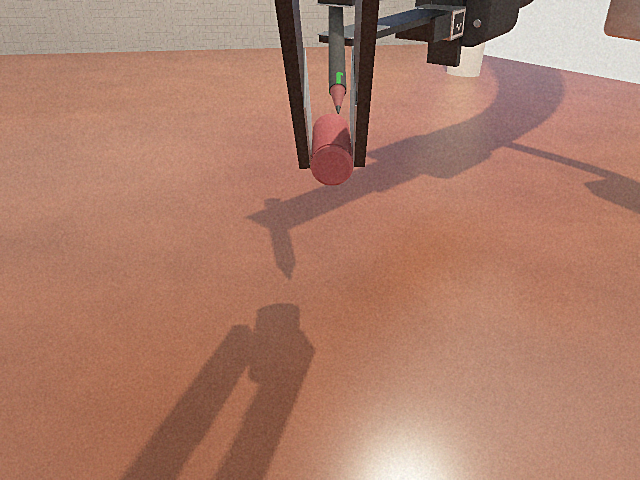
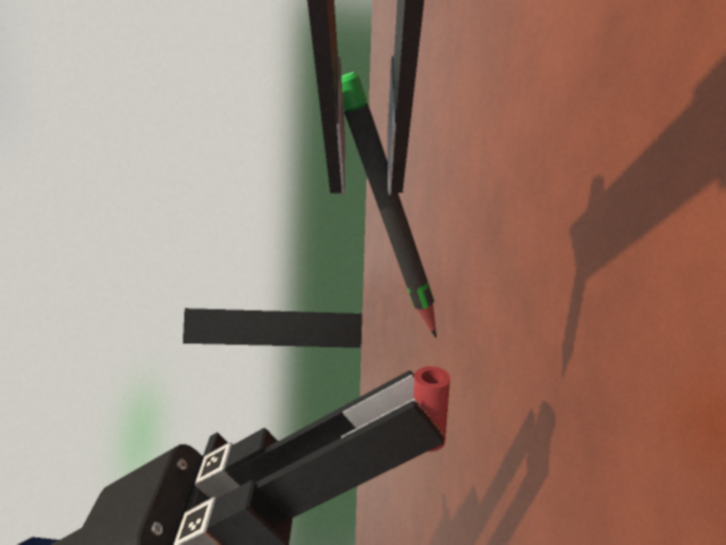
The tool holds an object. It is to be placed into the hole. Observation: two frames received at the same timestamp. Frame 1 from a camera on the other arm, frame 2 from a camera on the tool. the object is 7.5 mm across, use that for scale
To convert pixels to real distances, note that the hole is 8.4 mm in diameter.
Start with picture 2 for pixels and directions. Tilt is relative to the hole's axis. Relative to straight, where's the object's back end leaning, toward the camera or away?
It's leaning toward the camera.
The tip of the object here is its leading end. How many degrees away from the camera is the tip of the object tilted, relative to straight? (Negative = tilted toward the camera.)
4°
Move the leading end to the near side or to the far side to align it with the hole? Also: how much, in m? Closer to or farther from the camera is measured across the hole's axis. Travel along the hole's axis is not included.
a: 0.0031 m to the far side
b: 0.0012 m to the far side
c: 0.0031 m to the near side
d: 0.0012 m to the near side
a
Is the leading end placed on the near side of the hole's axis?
yes
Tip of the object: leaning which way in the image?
Right
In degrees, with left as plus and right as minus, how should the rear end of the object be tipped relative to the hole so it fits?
-19°
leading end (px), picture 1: x=338, y=113
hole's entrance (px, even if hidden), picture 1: x=330, y=131
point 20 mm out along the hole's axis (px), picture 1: x=330, y=113
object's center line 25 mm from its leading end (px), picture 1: x=337, y=77
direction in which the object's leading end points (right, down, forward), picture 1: [-0.01, 0.79, -0.61]
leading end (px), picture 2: x=435, y=337
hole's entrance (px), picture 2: x=432, y=376
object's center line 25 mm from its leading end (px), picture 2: x=415, y=278
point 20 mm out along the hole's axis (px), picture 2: x=435, y=331
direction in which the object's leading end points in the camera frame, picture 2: [0.33, 0.84, 0.43]
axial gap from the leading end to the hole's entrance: 0.0198 m
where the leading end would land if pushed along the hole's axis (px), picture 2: x=432, y=382
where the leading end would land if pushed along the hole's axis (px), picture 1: x=339, y=130
